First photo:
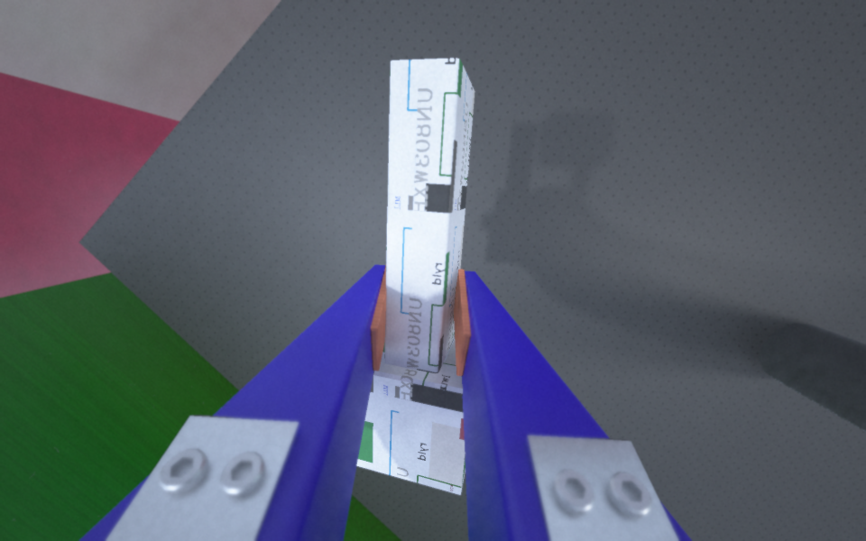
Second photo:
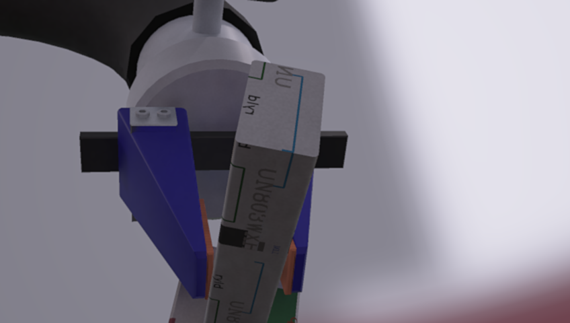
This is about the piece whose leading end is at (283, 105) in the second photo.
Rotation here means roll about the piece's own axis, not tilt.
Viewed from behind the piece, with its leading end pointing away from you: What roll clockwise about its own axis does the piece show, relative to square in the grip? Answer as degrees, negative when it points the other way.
-15
